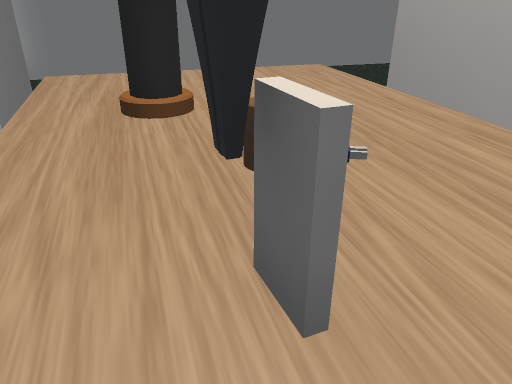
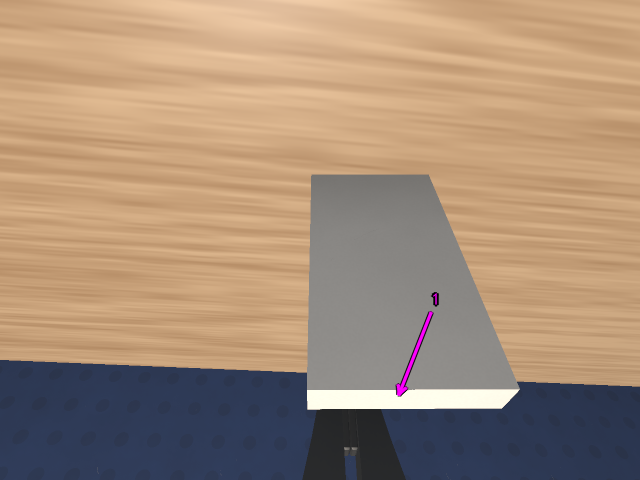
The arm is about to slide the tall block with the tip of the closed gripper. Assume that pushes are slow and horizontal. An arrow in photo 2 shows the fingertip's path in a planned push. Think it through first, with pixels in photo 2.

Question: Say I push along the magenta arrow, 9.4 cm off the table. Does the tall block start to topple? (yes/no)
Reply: Center of mass: (383, 262)
Path: (430, 312) to (399, 394)
The push is 9.4 cm up, and the edge of the base is 0.6 cm past the center of mass.
Tipping takes table friction over about 0.1, and most tables have more.
Answer: yes
